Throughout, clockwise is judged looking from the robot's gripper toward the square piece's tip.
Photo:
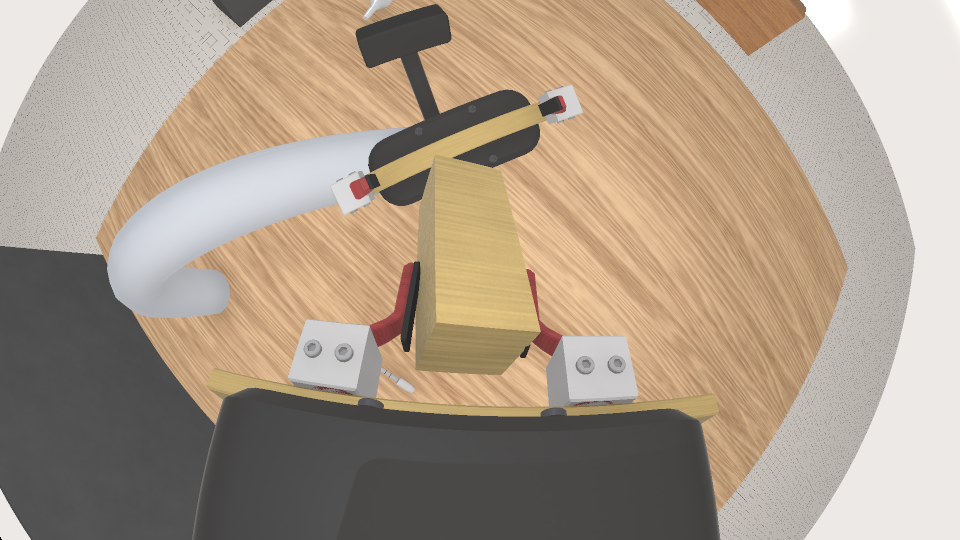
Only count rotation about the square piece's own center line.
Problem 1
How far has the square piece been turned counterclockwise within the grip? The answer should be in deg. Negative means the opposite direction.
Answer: -16
